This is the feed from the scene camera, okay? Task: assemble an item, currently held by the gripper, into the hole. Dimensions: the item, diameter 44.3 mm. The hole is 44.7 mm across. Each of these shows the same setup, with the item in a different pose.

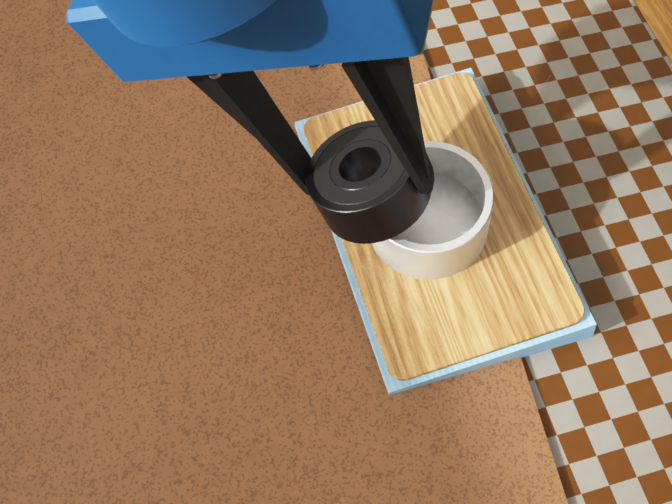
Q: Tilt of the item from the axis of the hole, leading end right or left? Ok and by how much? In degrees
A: right, 16 deg
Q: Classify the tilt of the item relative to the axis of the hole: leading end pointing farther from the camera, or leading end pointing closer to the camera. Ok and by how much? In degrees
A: closer, 10 deg
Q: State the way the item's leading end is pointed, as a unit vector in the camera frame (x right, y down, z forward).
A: [0.35, 0.55, 0.76]

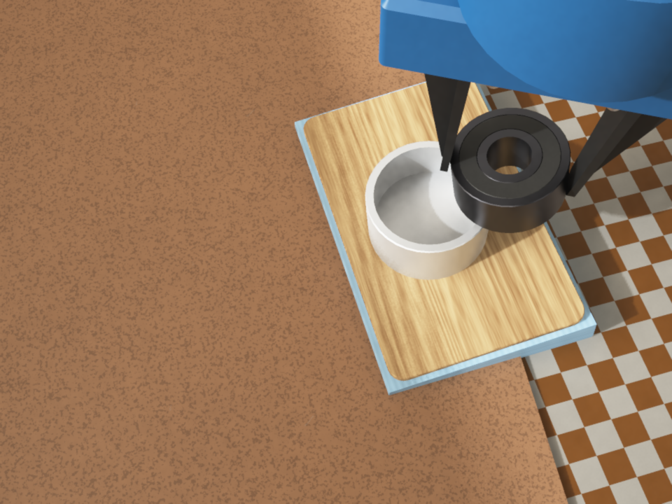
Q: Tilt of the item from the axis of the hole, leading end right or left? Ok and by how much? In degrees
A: right, 6 deg
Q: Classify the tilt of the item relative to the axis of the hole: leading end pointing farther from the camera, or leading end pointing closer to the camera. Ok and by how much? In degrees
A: closer, 1 deg
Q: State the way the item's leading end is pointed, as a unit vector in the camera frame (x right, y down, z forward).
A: [0.19, 0.45, 0.87]

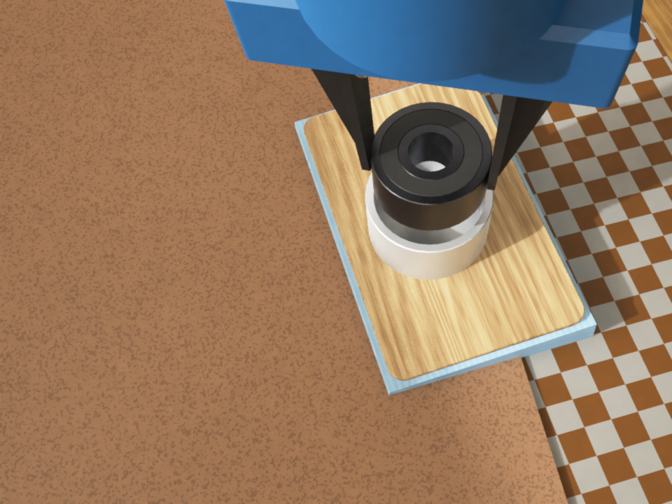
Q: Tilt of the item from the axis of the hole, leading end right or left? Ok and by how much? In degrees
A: 0 deg
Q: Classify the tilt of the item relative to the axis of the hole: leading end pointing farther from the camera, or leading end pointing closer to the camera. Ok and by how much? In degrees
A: 0 deg
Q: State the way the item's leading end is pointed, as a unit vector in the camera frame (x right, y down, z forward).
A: [0.08, 0.42, 0.90]

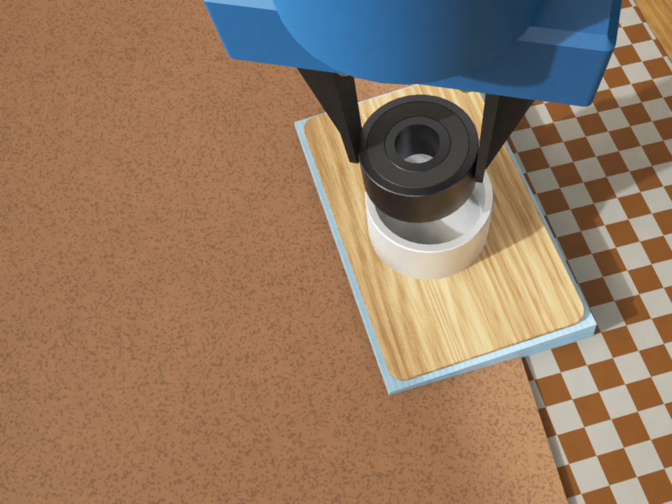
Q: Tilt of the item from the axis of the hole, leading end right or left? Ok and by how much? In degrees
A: right, 3 deg
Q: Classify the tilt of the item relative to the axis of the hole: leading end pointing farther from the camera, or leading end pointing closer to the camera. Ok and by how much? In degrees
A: 0 deg
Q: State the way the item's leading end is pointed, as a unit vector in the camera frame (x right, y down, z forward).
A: [0.13, 0.43, 0.89]

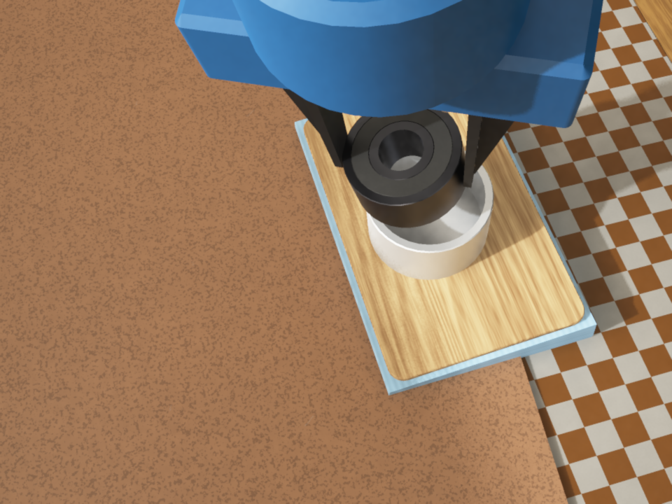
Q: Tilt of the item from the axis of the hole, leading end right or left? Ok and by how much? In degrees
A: right, 9 deg
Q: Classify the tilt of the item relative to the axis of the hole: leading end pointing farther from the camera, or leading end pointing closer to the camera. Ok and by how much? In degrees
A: farther, 4 deg
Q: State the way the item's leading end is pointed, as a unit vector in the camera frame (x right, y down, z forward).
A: [0.25, 0.36, 0.90]

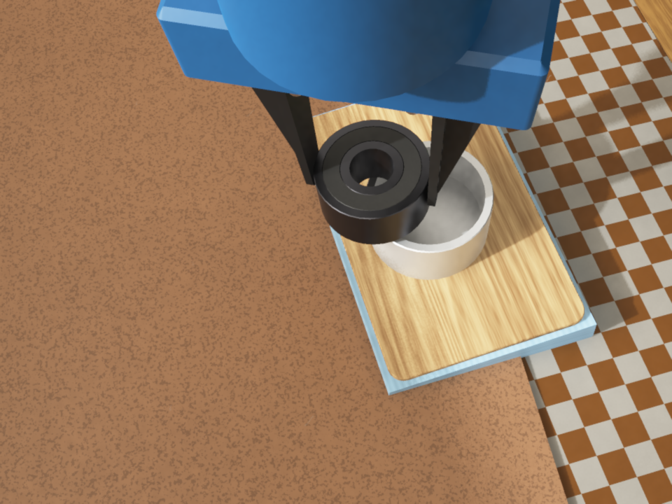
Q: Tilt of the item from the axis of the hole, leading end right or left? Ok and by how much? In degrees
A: right, 1 deg
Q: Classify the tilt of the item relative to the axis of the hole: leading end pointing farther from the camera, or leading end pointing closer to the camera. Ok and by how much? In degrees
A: closer, 2 deg
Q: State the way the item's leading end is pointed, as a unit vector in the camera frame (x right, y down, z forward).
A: [0.11, 0.45, 0.89]

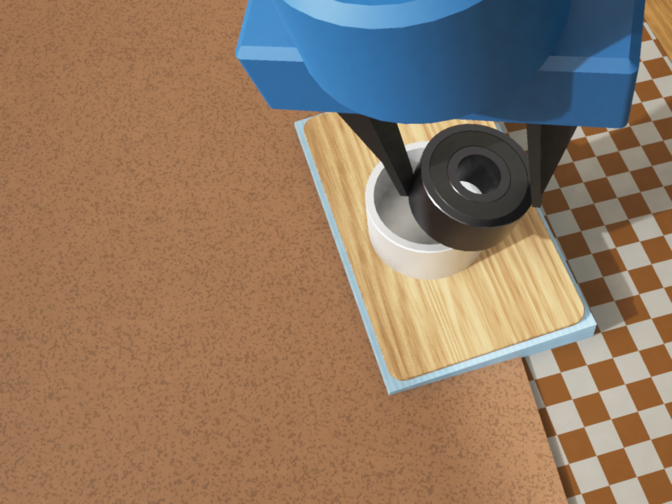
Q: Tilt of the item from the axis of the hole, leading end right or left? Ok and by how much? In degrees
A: left, 13 deg
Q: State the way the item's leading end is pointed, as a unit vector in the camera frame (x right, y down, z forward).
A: [-0.14, 0.41, 0.90]

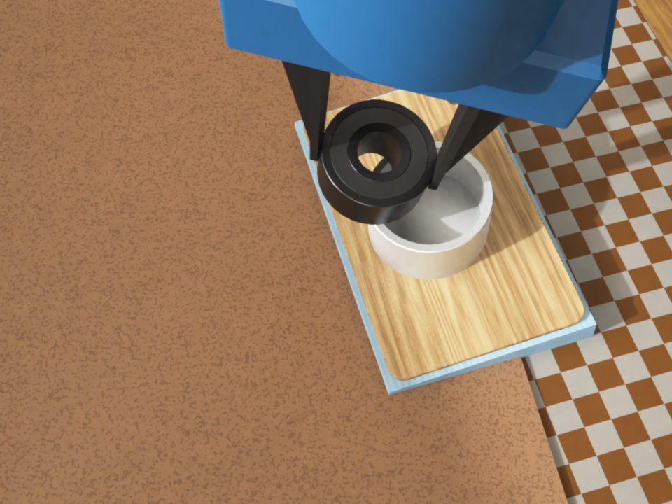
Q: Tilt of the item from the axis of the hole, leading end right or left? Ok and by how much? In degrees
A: left, 11 deg
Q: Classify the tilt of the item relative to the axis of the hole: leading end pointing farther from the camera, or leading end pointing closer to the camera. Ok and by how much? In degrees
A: farther, 9 deg
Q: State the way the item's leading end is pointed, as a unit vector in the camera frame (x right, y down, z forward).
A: [-0.10, 0.28, 0.95]
